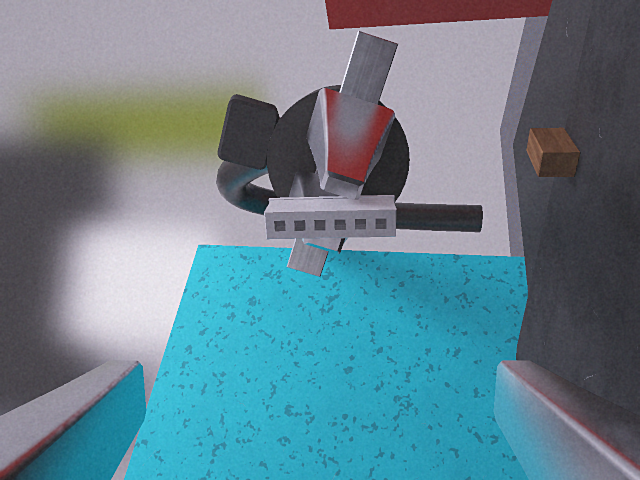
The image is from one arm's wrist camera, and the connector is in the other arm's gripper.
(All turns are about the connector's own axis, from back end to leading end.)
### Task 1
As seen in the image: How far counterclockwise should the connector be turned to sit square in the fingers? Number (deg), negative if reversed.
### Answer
-19

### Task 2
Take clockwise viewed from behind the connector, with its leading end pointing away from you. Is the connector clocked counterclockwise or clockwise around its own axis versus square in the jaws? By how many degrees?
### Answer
Clockwise, 19 degrees

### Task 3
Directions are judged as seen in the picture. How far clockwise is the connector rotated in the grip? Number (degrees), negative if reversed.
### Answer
-19
